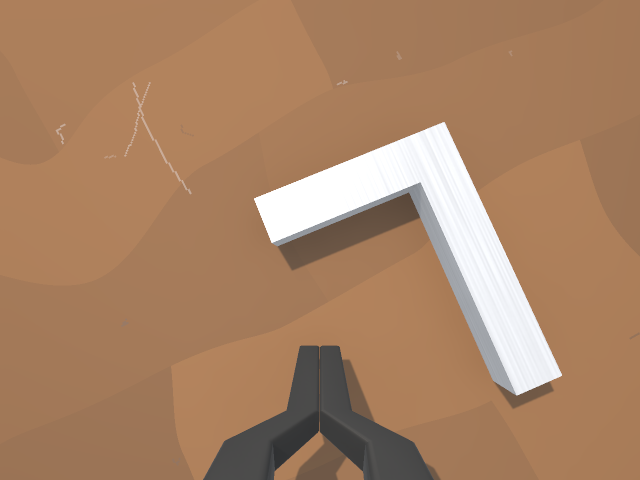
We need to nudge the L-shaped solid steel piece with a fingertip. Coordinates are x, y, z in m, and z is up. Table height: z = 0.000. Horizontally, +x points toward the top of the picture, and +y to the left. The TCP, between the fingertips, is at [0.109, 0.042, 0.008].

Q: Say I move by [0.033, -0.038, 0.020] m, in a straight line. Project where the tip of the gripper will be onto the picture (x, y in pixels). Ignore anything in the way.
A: [459, 248]

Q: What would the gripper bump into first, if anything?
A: Nothing
